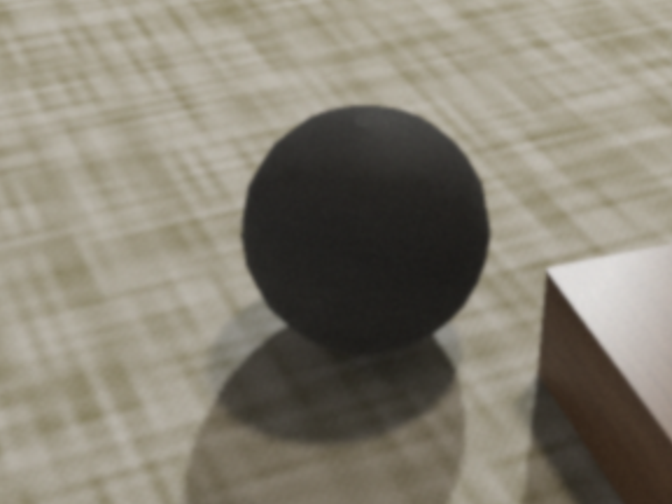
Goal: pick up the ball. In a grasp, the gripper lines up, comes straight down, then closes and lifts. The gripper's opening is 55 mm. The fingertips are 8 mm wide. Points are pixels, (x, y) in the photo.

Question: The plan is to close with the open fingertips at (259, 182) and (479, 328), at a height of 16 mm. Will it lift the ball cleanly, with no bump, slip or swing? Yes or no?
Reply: Yes
